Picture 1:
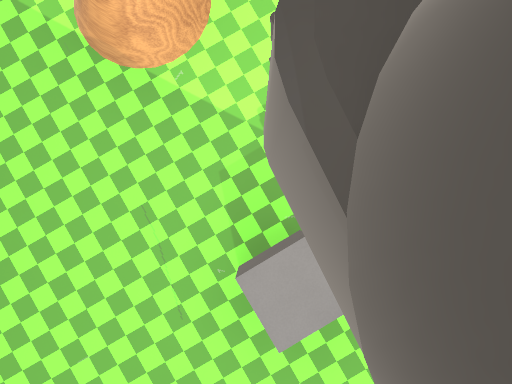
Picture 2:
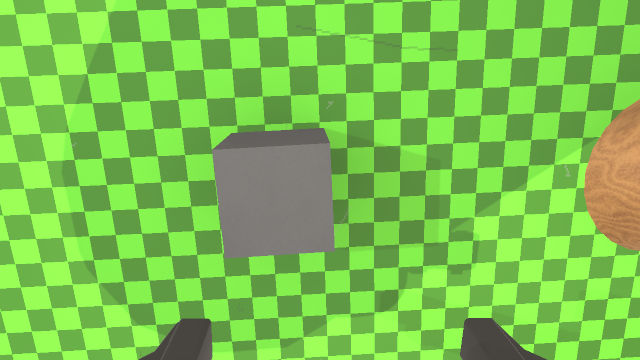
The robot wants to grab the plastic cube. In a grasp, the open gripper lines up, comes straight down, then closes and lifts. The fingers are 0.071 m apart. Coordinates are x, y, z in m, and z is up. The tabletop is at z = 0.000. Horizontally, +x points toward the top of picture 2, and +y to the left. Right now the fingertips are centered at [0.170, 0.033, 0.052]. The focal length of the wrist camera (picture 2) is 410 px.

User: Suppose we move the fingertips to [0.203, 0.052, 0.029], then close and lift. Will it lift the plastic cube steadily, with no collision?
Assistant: Yes.

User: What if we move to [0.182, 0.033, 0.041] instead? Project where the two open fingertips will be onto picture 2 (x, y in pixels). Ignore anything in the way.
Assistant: [217, 279] and [451, 280]

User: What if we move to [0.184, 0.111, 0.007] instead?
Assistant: [24, 232] and [217, 234]
